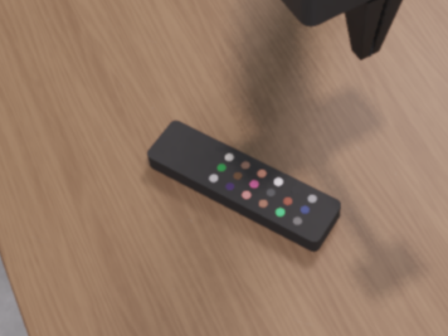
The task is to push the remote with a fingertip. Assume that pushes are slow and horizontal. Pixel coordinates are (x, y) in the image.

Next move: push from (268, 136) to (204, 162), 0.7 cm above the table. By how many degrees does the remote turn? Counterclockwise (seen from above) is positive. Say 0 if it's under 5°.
19
